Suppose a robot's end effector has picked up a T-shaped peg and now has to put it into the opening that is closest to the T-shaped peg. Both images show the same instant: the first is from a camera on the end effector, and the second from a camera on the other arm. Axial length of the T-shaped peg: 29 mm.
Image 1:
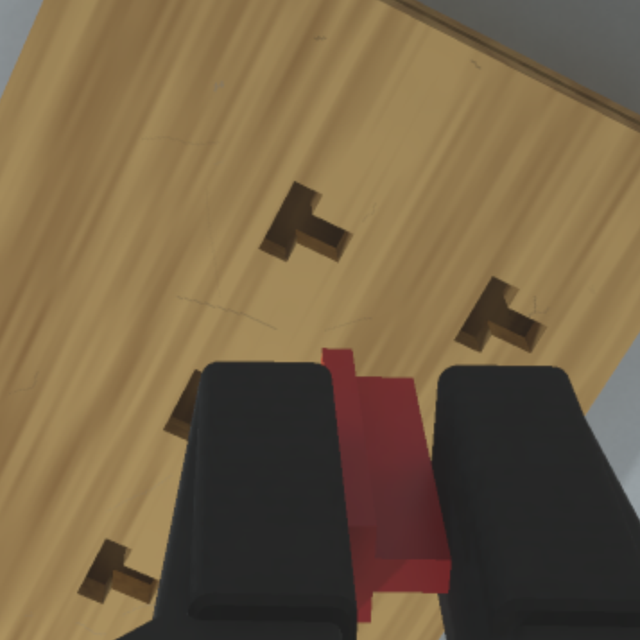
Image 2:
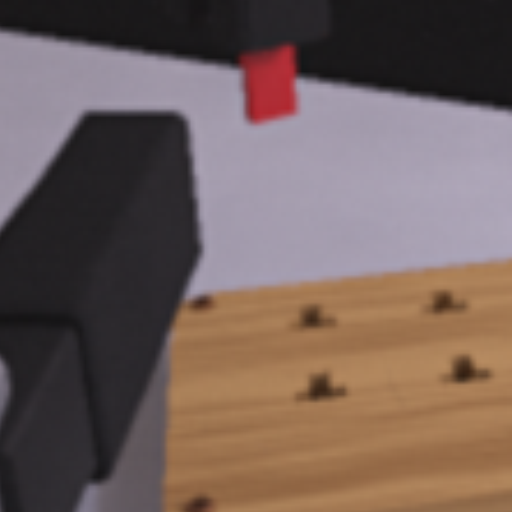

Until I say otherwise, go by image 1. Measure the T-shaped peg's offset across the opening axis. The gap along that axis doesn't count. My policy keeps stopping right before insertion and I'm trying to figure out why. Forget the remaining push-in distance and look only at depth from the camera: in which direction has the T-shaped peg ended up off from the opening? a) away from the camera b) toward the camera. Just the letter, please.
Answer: b

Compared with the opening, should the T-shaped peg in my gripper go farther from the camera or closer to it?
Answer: It should go farther from the camera.

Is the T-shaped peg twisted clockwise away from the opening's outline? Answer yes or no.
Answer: No

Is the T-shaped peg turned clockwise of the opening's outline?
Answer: No.

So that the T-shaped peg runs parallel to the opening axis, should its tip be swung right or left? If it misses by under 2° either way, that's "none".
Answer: none

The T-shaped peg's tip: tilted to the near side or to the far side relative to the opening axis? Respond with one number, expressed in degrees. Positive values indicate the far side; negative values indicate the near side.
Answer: -1

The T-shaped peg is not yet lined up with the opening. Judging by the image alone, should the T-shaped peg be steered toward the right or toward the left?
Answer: Toward the left

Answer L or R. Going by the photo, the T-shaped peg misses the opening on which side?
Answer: R
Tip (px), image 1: [366, 391]
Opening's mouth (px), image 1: [311, 231]
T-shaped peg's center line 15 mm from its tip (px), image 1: [378, 476]
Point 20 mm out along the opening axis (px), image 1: [319, 298]
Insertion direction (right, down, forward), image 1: [0.01, -0.46, 0.89]
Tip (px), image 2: [264, 112]
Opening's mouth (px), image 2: [319, 386]
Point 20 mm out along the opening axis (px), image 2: [309, 283]
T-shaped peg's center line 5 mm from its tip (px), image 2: [261, 82]
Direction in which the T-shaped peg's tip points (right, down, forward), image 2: [0.01, 0.90, 0.43]
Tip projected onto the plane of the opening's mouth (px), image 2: [294, 388]
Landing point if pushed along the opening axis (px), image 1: [332, 199]
